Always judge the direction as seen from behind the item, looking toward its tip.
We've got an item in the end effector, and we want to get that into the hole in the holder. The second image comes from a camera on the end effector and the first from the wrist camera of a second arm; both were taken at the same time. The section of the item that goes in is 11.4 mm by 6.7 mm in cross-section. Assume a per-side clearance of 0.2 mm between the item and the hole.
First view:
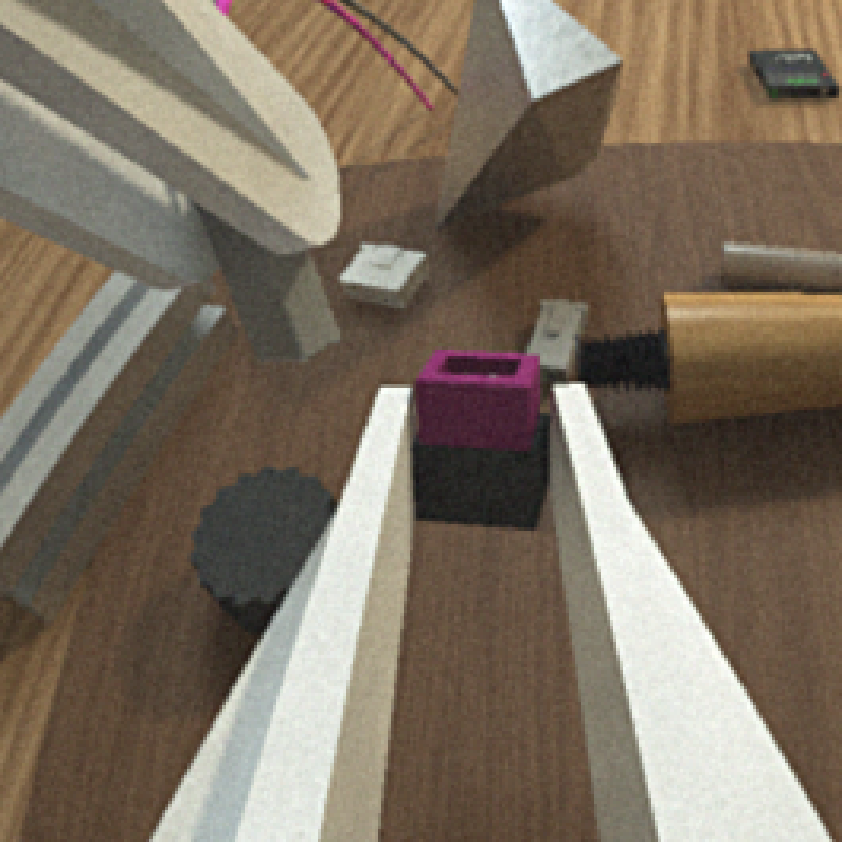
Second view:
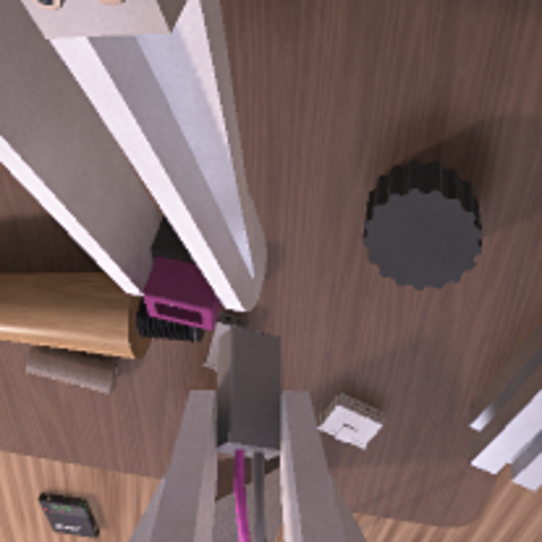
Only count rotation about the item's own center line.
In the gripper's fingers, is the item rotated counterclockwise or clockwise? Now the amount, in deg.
clockwise, 29 deg

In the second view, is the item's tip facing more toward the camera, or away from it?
away
